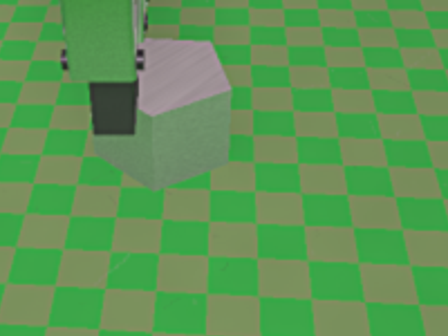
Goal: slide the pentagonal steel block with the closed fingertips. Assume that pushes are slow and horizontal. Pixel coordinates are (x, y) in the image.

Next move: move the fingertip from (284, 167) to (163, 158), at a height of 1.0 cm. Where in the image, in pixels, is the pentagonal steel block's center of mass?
(162, 109)

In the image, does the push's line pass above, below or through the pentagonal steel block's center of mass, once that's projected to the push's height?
Below it

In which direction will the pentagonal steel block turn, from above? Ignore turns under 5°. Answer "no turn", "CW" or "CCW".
CW
